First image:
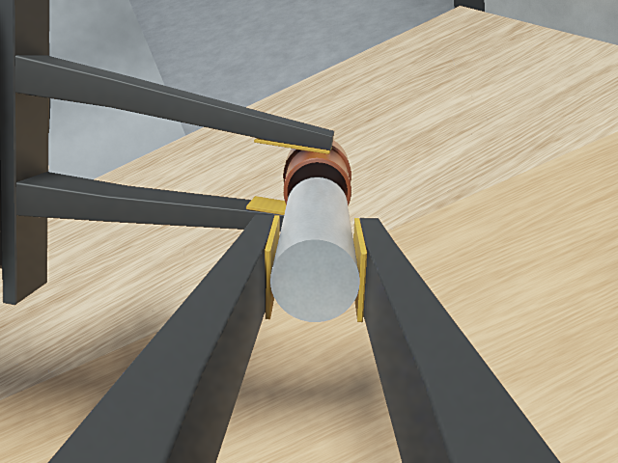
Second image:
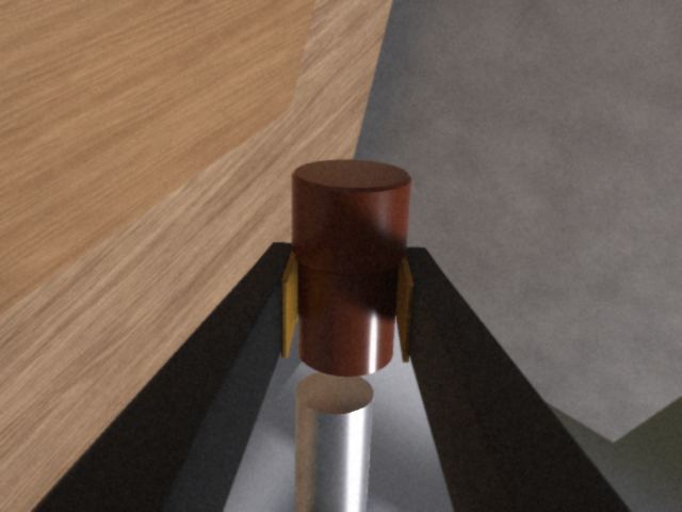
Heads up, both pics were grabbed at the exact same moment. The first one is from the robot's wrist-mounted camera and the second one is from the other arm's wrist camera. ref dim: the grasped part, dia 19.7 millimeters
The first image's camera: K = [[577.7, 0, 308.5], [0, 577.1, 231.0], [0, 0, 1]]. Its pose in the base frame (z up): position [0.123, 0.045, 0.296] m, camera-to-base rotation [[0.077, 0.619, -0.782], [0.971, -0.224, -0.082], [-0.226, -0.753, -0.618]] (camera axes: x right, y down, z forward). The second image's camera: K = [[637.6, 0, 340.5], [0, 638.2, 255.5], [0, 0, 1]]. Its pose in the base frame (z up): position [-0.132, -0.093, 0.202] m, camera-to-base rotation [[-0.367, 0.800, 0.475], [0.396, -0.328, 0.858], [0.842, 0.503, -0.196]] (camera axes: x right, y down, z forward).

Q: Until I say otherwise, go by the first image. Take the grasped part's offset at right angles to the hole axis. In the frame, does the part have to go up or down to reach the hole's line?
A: It has to go up in the frame.
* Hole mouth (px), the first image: (317, 192)
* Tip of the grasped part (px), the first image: (317, 207)
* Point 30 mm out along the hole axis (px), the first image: (317, 215)
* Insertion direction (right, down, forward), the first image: [0.01, -0.30, 0.96]
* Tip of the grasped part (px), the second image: (334, 391)
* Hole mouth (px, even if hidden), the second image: (345, 351)
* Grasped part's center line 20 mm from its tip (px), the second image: (332, 455)
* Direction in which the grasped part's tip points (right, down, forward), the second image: [0.04, -0.93, -0.36]
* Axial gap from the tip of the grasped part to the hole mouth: 11.7 mm
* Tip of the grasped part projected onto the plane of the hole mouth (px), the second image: (336, 350)
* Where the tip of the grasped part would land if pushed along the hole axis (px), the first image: (317, 198)
